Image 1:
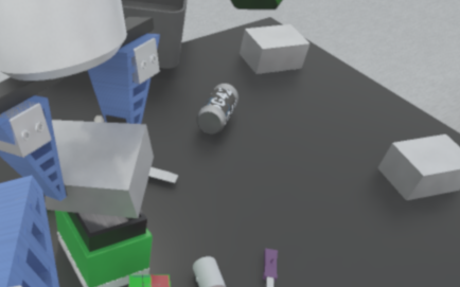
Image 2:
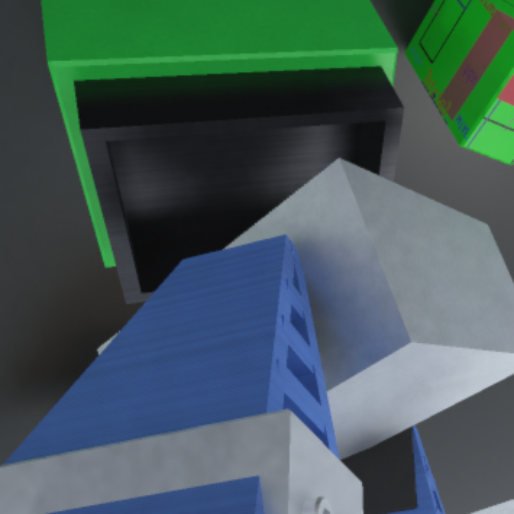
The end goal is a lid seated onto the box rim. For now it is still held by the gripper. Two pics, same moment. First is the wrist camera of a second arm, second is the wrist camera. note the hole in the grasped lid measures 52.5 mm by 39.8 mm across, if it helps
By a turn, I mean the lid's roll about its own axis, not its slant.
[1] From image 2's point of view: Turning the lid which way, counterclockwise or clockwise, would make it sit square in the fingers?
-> clockwise
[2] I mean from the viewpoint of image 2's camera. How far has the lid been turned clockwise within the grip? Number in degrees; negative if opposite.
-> -24
